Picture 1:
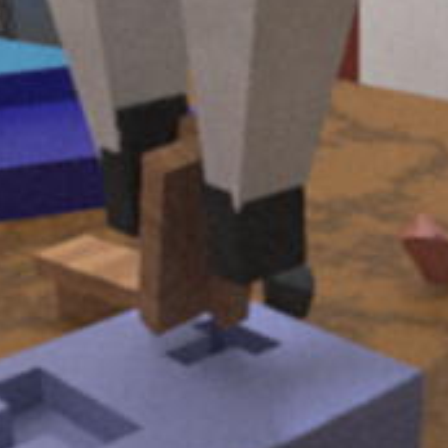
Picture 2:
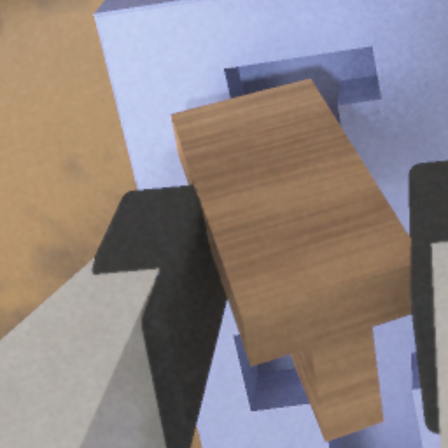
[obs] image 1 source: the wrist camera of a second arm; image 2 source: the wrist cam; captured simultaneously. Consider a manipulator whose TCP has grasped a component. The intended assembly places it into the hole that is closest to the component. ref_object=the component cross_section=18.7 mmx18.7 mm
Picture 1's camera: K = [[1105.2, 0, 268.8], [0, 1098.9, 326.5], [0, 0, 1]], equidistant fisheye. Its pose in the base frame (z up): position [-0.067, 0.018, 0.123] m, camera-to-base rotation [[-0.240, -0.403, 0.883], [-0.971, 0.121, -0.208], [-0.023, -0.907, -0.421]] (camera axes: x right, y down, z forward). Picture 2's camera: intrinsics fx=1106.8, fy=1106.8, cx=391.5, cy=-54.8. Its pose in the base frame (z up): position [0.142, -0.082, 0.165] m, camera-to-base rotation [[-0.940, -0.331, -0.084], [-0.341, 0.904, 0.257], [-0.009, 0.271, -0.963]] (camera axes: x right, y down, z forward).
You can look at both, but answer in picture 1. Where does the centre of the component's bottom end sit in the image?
[184, 310]
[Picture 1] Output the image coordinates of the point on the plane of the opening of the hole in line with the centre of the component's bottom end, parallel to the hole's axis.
[185, 333]
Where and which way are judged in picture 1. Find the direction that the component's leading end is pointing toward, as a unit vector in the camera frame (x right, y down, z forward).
[-0.10, 0.71, 0.70]
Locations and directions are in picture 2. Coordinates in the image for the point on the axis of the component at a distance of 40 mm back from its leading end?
[342, 355]
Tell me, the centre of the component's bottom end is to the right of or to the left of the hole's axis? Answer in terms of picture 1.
left
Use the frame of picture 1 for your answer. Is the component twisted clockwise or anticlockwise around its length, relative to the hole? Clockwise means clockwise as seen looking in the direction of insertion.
clockwise
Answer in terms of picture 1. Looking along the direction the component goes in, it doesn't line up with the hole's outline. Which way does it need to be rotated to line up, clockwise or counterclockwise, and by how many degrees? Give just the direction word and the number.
counterclockwise 3
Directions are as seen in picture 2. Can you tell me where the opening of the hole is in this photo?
[311, 126]
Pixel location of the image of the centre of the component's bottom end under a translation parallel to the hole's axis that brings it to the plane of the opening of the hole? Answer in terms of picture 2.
[256, 138]
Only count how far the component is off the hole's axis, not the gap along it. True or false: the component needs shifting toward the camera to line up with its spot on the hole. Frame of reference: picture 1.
True
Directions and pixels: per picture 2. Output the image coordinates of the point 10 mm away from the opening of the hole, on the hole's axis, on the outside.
[305, 159]
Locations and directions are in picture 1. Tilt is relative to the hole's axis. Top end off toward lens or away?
toward
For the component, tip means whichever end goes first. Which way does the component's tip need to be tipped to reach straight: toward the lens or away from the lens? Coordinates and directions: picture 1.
Toward the lens, by 20°.
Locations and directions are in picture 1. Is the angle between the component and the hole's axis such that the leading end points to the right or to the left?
left
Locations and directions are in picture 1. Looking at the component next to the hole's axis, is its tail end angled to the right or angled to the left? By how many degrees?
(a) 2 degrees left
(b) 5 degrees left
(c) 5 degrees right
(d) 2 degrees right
c
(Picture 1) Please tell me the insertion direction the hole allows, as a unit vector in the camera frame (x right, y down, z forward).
[0.02, 0.91, 0.42]
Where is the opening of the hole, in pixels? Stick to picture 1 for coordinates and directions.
[213, 344]
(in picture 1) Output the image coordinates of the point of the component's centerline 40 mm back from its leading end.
[195, 152]
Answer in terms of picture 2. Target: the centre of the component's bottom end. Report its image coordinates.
[251, 156]
